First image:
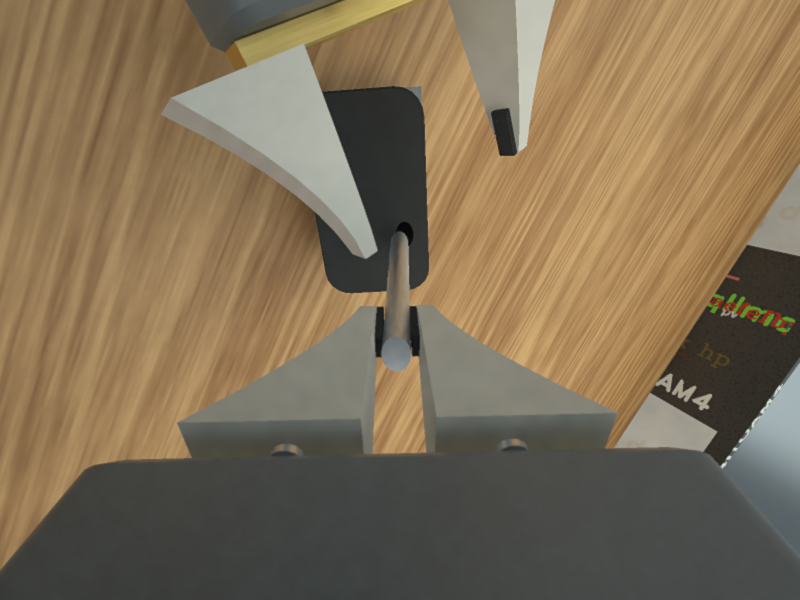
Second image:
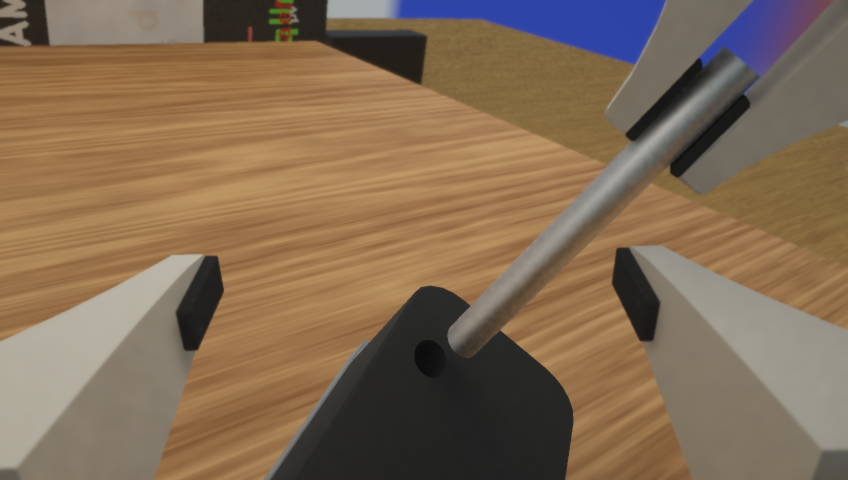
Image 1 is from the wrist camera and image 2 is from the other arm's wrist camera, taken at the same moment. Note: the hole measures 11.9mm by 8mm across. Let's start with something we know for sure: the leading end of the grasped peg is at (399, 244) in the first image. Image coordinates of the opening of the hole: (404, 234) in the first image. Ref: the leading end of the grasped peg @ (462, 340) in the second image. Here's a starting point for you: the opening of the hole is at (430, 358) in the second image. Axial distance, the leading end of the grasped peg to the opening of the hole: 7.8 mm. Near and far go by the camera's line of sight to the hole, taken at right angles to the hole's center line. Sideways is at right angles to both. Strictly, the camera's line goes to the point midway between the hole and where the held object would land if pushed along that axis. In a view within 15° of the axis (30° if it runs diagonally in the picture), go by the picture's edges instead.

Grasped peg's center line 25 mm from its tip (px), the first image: (398, 269)
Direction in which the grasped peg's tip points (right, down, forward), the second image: [-0.59, 0.68, 0.44]

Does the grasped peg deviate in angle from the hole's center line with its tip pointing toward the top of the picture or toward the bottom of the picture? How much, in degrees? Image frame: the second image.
Down, 0.4°

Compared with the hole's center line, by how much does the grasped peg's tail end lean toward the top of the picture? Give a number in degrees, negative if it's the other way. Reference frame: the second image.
0.4
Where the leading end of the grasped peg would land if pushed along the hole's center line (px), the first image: (399, 238)
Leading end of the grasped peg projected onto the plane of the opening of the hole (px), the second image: (441, 361)

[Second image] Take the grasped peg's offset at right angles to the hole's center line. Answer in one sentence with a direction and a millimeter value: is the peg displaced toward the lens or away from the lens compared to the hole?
It is displaced 2 mm away from the lens.

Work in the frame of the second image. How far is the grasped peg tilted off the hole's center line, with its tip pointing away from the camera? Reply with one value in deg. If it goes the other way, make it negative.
-2.9

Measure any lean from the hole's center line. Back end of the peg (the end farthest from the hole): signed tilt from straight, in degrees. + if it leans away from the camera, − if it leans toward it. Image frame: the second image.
2.9°
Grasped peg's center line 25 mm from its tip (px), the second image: (540, 262)
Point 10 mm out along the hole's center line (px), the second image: (458, 330)
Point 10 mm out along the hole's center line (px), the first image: (404, 241)
